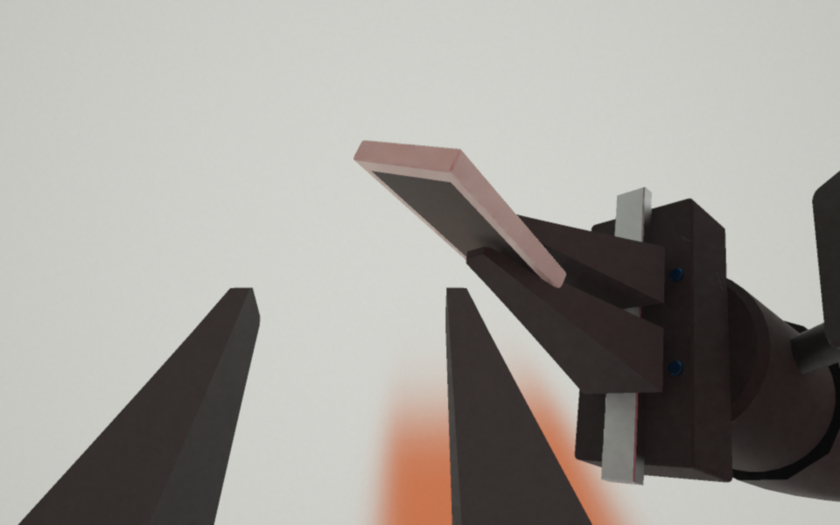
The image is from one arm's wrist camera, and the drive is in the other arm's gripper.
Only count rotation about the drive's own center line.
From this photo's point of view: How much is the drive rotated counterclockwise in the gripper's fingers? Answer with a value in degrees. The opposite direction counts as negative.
-18

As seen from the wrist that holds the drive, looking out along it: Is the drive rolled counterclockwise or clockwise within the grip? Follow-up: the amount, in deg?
18° counterclockwise

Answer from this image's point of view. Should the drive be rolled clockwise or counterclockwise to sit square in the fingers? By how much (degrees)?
18° counterclockwise

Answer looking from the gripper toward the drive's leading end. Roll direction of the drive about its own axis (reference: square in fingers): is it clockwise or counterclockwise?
Counterclockwise
